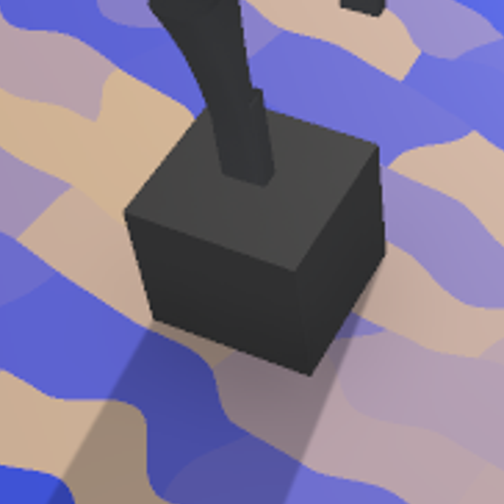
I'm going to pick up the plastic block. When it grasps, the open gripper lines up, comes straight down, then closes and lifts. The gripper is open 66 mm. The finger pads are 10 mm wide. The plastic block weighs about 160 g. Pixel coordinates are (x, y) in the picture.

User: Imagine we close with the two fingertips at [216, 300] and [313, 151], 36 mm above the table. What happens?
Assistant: It's held firmly, and lifts cleanly.
